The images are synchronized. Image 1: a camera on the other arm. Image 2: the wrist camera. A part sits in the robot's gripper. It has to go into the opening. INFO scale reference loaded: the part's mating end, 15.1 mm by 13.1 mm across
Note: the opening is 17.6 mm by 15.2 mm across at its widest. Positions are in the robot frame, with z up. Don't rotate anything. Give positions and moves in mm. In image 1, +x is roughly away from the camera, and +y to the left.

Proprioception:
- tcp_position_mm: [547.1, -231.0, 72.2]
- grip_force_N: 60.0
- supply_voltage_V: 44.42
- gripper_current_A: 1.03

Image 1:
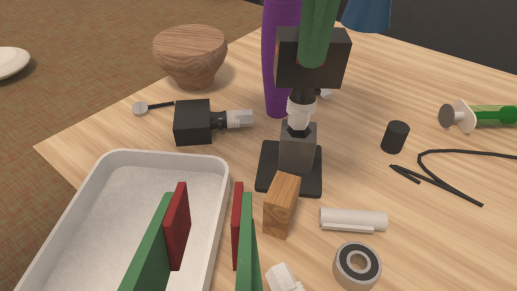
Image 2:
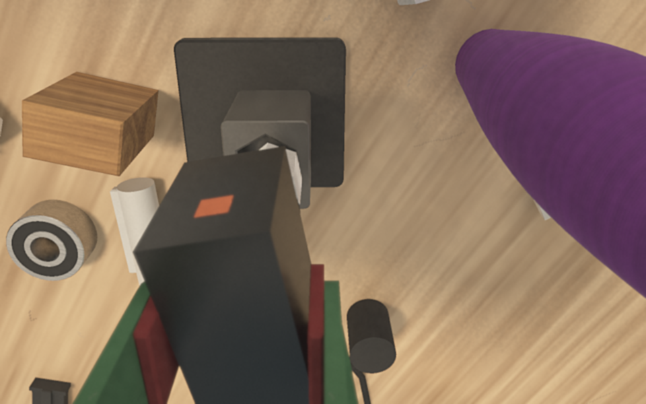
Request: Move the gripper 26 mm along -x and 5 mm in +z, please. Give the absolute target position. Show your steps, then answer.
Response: Now at [547.1, -231.0, 72.2]
Move by [-26.0, 0.0, 5.0]
x: 547.1 - 26.0 = 521.1
y: -231.0 + 0.0 = -231.0
z: 72.2 + 5.0 = 77.2
Answer: [521.1, -231.0, 77.2]
